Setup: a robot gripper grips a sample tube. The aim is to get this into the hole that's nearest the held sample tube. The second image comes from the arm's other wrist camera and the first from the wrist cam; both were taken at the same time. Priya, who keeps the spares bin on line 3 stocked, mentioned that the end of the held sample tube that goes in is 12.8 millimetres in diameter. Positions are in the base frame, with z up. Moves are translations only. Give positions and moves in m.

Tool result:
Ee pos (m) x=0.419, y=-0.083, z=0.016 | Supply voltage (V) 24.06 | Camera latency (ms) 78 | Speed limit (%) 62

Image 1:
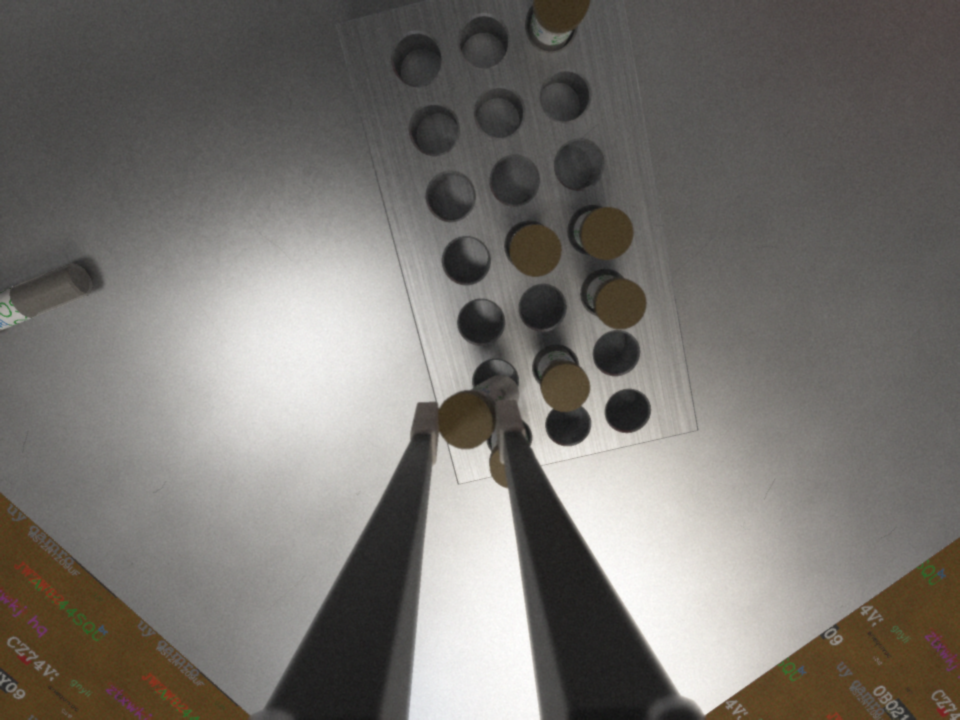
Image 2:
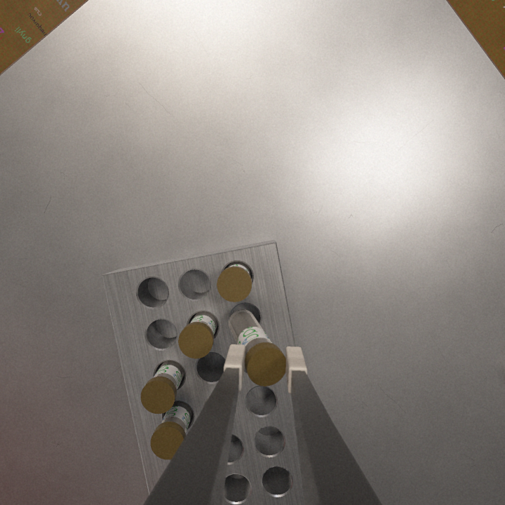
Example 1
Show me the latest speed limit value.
62%
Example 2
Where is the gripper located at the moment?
x=0.419, y=-0.083, z=0.016
